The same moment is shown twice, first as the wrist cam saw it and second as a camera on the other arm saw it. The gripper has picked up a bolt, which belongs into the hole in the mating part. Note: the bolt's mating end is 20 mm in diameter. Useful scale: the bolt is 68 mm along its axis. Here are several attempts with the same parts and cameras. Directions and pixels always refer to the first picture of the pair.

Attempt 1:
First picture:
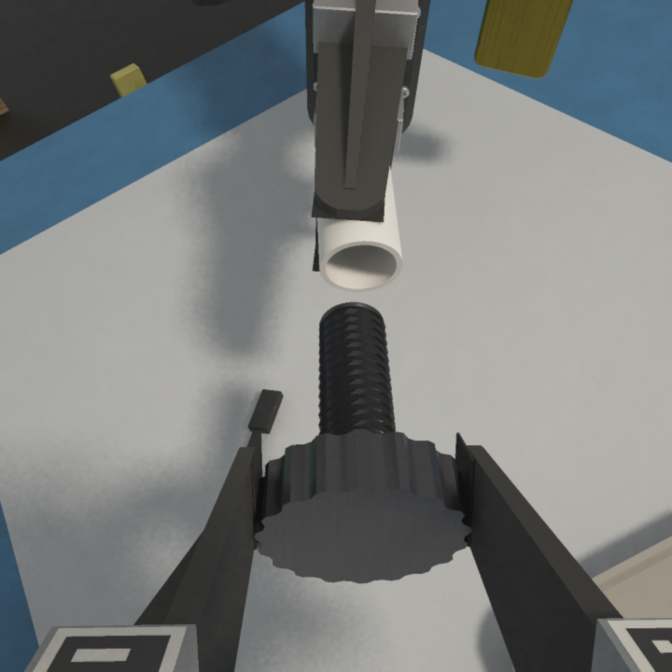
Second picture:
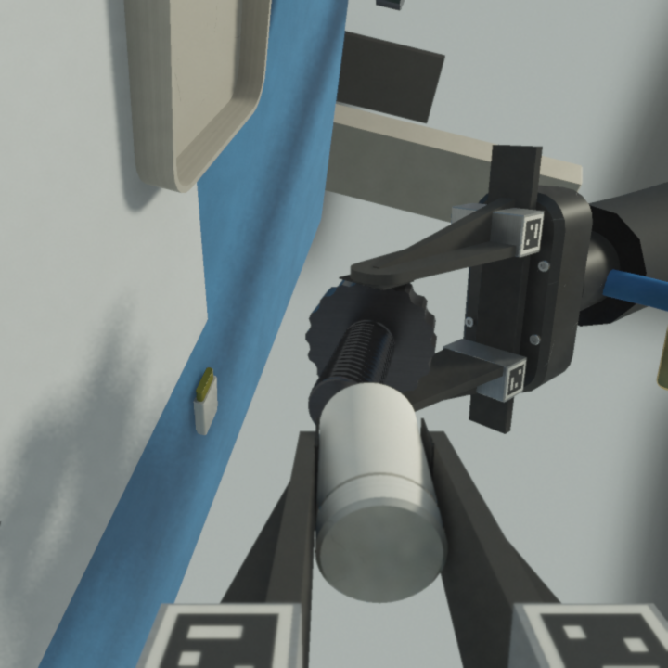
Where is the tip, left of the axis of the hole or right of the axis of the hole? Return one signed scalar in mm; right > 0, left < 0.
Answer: -4.1
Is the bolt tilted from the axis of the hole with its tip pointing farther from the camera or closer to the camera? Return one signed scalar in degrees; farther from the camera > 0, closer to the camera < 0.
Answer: 12

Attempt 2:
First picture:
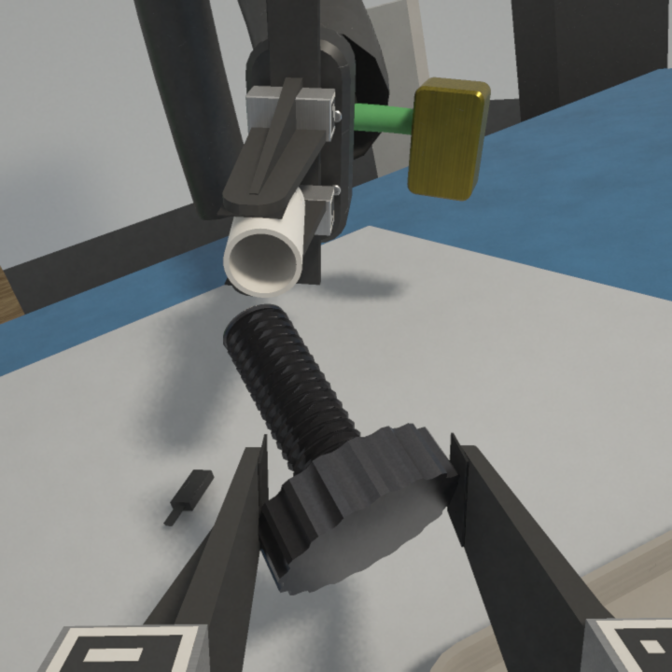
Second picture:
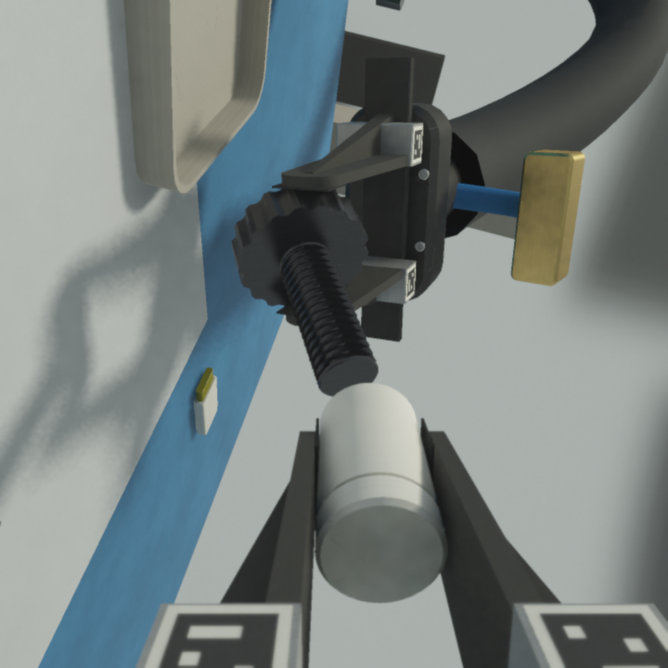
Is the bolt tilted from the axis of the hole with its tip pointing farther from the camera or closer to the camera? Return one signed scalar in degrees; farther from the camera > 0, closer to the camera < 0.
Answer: -12
